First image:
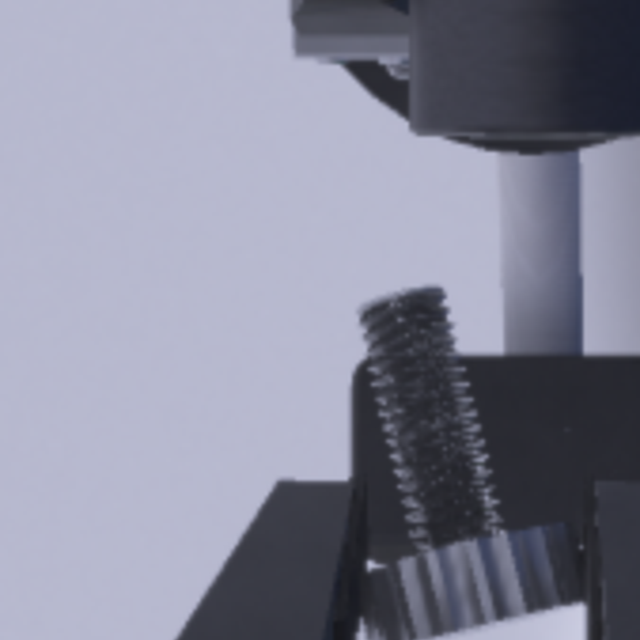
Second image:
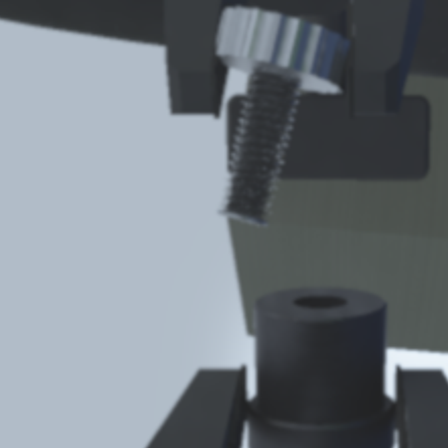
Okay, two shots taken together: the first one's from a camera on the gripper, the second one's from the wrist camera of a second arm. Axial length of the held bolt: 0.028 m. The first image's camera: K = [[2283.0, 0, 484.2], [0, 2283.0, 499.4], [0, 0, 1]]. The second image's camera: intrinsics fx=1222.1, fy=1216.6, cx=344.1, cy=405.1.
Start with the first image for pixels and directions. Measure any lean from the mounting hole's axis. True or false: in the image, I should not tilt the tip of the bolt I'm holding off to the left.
True
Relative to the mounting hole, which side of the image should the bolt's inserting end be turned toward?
Right
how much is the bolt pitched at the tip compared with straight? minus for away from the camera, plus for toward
-13°
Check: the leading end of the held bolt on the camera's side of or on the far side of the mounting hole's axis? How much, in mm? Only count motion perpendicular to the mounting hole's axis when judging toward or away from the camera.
far side, 4.3 mm
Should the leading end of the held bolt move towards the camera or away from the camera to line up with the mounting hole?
towards
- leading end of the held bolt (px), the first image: [399, 298]
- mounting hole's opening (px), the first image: [537, 135]
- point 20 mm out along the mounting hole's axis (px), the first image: [535, 382]
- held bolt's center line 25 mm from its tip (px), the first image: [471, 589]
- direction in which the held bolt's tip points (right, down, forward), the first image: [-0.24, -0.97, 0.08]
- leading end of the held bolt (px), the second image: [242, 220]
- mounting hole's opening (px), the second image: [320, 301]
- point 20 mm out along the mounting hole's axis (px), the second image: [319, 171]
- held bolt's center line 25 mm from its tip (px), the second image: [282, 52]
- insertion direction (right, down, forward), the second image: [0.00, 0.95, 0.32]
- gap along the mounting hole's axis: 13.4 mm
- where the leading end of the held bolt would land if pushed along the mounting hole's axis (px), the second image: [244, 308]
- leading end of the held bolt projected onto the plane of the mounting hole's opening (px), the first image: [399, 136]
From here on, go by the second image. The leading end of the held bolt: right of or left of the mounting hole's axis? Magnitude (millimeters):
left, 11.5 mm
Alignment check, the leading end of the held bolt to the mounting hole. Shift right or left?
right
